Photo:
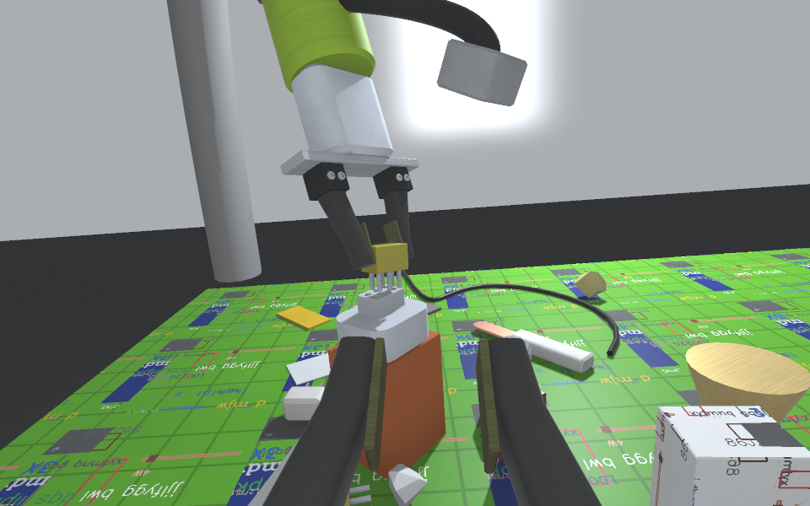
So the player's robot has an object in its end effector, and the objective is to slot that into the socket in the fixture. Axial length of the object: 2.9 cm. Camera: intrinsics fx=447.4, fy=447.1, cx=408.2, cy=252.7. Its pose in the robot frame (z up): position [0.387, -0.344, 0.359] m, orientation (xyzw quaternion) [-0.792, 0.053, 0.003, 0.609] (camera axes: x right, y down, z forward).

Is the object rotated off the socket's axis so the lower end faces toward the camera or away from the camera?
toward

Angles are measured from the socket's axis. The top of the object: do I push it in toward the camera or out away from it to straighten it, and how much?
In toward the camera, 9 degrees

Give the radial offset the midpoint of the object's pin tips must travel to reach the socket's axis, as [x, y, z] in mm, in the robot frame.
[-3.9, 3.4, 0.0]

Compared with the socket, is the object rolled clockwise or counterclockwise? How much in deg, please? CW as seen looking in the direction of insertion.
11° clockwise

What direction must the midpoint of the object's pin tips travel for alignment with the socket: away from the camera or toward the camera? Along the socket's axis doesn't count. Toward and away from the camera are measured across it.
away

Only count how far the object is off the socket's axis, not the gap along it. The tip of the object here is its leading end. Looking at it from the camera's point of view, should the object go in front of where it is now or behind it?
behind

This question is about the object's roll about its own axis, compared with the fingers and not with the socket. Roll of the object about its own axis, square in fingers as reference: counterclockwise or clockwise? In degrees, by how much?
11° clockwise

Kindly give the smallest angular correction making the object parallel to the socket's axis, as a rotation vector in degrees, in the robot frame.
[9, -2, 0]

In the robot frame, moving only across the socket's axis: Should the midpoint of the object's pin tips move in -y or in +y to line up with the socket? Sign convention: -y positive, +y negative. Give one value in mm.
-3.4

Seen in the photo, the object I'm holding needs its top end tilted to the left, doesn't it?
Yes

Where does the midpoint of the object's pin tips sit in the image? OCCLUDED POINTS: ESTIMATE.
[386, 288]

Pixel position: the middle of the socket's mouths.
[380, 291]

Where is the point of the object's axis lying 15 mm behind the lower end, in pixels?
[385, 265]

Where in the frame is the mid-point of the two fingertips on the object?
[385, 262]

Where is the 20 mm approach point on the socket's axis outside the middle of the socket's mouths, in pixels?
[377, 262]

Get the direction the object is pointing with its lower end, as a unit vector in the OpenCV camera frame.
[0.04, 0.99, 0.11]

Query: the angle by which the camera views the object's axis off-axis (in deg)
79

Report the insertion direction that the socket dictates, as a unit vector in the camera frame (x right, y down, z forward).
[0.07, 0.96, 0.26]

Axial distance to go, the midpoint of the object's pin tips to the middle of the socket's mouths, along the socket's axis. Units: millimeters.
2.9 mm

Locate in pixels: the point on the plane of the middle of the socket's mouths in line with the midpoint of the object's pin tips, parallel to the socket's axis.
[386, 292]
